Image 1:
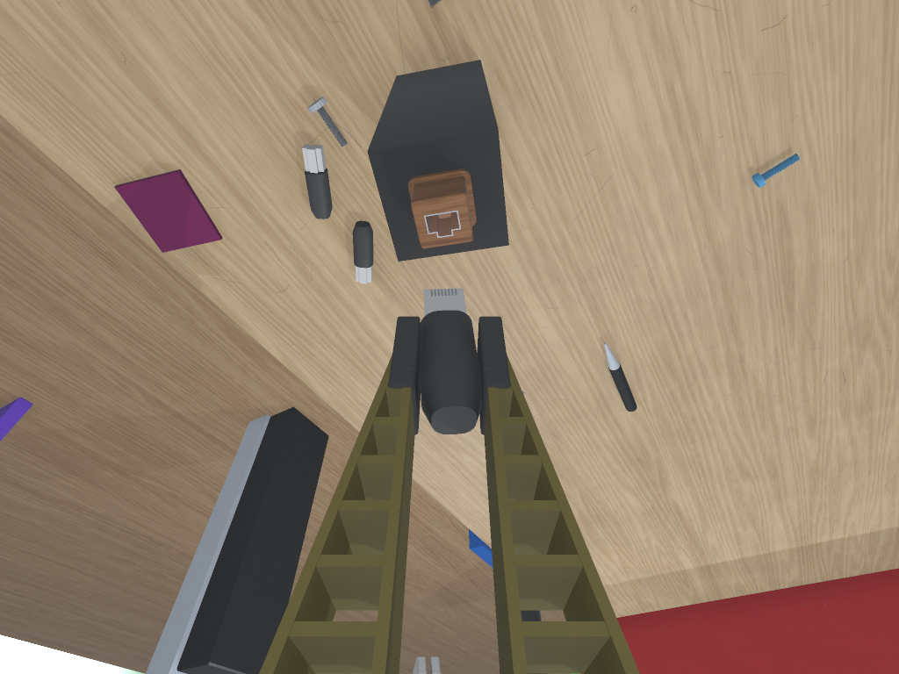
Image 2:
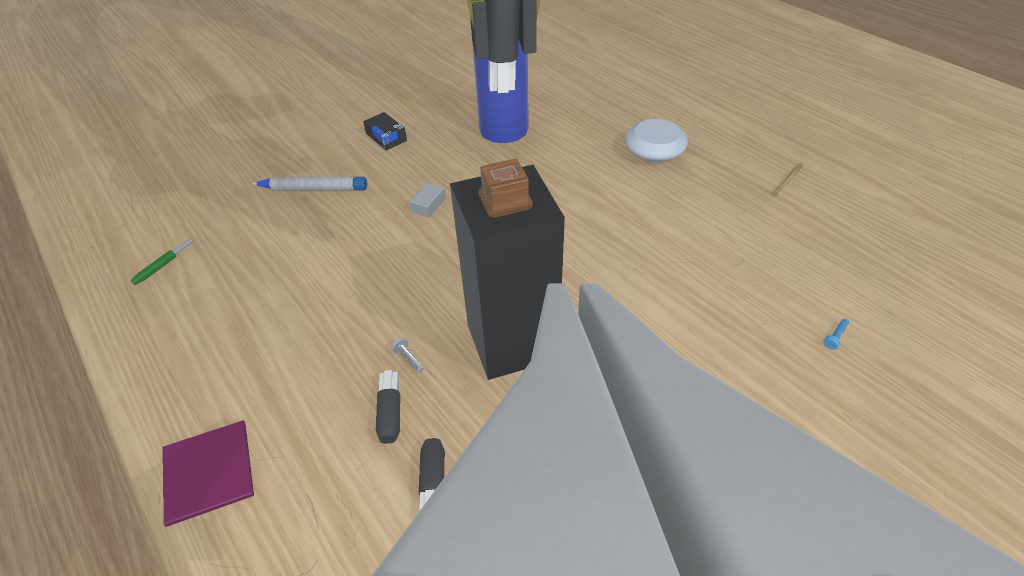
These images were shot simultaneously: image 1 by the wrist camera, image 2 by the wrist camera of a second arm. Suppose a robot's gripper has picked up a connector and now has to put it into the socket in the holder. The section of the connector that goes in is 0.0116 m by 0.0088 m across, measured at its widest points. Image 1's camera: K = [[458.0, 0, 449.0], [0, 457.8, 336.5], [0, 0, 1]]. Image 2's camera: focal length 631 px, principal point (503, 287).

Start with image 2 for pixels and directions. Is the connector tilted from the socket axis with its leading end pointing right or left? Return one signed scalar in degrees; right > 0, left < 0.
-3.1
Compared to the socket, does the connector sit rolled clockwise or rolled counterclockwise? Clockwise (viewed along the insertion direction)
Clockwise
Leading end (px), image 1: (443, 297)
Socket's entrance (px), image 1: (442, 222)
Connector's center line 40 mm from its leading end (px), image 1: (451, 395)
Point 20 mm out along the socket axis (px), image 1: (442, 249)
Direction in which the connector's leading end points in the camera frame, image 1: [-0.06, -0.63, 0.77]
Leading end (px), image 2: (501, 87)
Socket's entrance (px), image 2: (504, 172)
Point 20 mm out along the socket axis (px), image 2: (502, 140)
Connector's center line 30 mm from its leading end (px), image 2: (502, 23)
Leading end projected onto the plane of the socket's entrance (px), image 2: (505, 172)
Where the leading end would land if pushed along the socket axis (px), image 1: (444, 221)
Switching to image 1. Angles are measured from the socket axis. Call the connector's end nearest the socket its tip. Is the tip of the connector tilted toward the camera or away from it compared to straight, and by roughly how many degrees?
Away from the camera, 1.8°
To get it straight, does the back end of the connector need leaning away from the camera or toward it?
Away from the camera
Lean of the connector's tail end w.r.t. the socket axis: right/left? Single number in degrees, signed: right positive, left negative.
3.3
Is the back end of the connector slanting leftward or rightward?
It slants rightward.
